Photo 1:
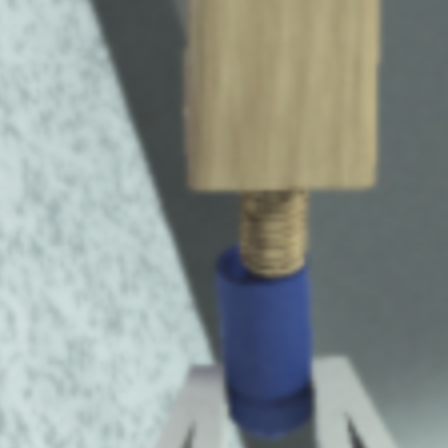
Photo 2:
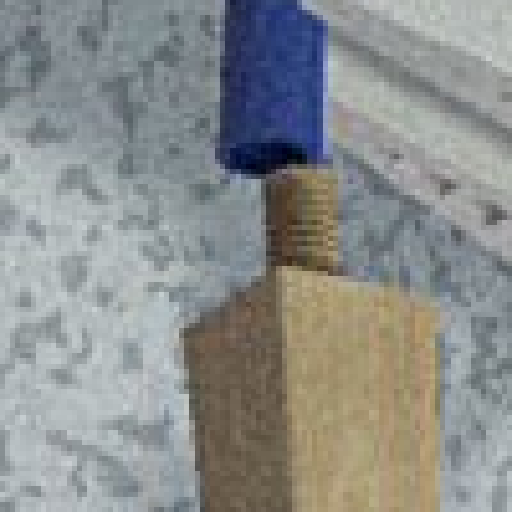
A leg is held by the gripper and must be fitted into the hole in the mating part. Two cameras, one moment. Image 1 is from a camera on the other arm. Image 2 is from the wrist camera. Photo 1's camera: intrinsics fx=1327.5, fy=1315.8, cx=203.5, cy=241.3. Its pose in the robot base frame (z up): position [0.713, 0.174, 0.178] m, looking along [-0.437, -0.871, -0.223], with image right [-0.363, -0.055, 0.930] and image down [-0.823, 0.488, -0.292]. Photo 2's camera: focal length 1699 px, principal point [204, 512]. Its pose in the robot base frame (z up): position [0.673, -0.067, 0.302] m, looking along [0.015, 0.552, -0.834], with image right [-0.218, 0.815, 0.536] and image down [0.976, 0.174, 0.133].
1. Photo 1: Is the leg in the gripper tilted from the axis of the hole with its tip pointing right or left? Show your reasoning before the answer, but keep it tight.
Tip at [272, 258]
30 mm back along its center line: [278, 27]
If it were straight, that would be at [257, 21]
The difference has a component of 20.1 px right
At about 9.27 px/mm, that's 20.1 / 9.27 = 2.2 mm
Its tail end leans asin(2.2 / 30) = 4° that way, so its tip points left
Answer: Left
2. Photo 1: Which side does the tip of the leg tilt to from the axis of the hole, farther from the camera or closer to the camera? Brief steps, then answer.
Tip at [272, 258]
30 mm back along its center line: [278, 27]
If it were straight, that would be at [257, 21]
The difference has a component of 6.0 px closer to the camera
At about 3.14 px/mm, that's 6.0 / 3.14 = 1.9 mm
Its tail end leans asin(1.9 / 30) = 4° that way, so its tip points farther from the camera
Answer: Farther
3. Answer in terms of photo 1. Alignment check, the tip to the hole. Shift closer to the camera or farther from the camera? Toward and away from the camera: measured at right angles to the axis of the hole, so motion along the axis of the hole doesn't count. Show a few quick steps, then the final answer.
Photo 1: tip at [272, 258], hole at [261, 262]
Photo 2: tip at [298, 181], hole at [268, 158]
Let g be the gap along the axis, d the offset away from photo 1's camera, and s the offset to the right in photo 1
s ≈ 1.3 mm
In photo 1 it looks 0.4 mm out along the axis: 0.87 g + 0.5 d = 0.4
In photo 2 it looks 3.3 mm across the axis (right is positive): -0.83 d + 0.55 s = 3.3
Solving: g = 2.2 mm, d = -3.1 mm
Answer: Farther
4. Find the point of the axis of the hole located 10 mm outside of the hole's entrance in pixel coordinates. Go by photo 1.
[256, 190]
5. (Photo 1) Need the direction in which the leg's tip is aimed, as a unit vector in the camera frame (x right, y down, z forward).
[0.00, 0.84, 0.54]
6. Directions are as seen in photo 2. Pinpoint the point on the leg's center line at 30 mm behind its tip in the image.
[313, 445]
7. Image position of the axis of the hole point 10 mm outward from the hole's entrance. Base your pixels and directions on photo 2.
[264, 244]
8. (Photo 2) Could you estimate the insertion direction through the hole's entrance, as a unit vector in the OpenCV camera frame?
[0.05, -0.97, 0.23]
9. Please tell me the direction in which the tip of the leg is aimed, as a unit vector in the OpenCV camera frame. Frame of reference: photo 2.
[-0.04, -0.97, 0.25]
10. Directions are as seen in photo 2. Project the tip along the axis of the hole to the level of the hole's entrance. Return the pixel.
[298, 161]
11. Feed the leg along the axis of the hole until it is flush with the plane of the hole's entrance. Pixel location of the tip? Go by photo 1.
[273, 274]
